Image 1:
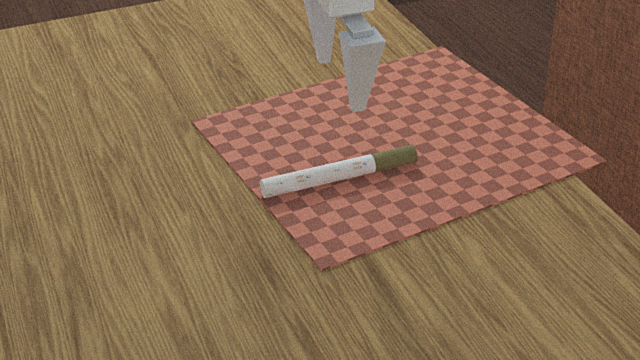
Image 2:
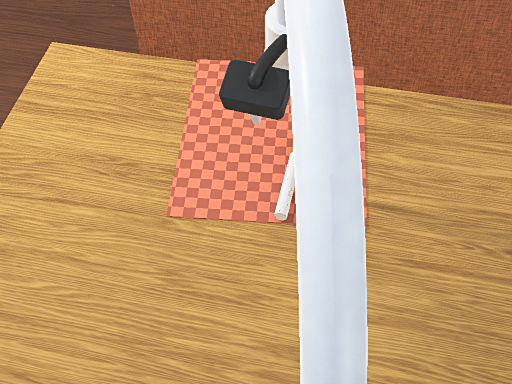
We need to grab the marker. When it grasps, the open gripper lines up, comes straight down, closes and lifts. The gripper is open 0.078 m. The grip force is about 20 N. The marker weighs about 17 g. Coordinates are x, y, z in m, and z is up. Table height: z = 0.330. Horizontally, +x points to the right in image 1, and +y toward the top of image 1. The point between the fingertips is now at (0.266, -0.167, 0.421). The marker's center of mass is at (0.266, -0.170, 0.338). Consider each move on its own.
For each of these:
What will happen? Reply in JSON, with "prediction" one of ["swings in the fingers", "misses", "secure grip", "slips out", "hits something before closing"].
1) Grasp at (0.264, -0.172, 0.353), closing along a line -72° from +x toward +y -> {"prediction": "misses"}
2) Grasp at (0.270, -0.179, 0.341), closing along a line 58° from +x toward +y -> {"prediction": "slips out"}
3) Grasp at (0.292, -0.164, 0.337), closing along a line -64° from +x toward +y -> {"prediction": "secure grip"}
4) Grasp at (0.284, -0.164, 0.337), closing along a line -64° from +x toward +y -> {"prediction": "secure grip"}
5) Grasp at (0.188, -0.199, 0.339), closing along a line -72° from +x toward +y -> {"prediction": "misses"}
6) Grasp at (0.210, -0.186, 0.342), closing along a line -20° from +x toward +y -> {"prediction": "slips out"}
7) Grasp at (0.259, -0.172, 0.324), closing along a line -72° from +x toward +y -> {"prediction": "hits something before closing"}
